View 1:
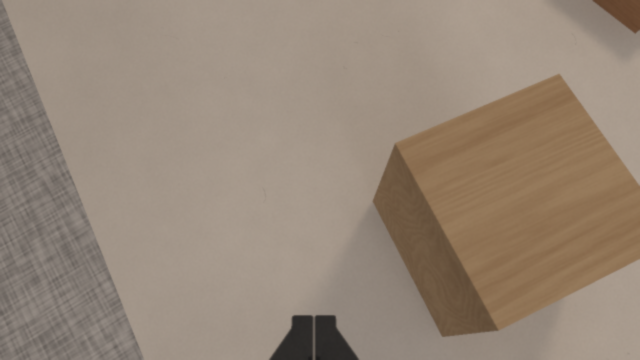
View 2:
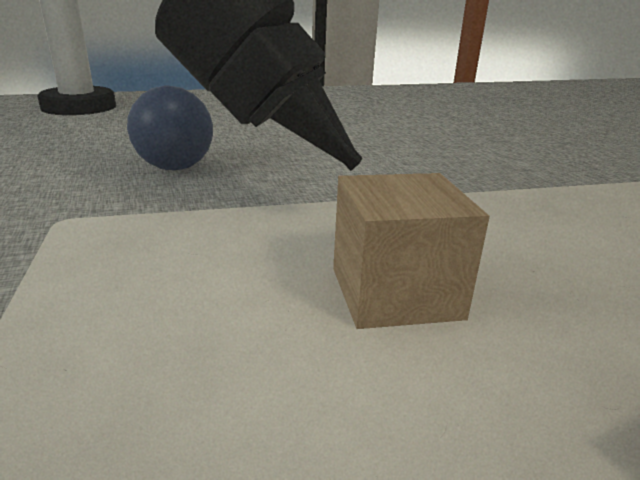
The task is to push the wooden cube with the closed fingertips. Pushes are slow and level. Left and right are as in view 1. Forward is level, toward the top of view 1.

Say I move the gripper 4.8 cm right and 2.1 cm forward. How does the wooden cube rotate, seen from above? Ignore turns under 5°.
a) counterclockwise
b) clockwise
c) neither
a

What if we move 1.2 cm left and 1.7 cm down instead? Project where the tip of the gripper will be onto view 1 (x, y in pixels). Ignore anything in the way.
(273, 328)
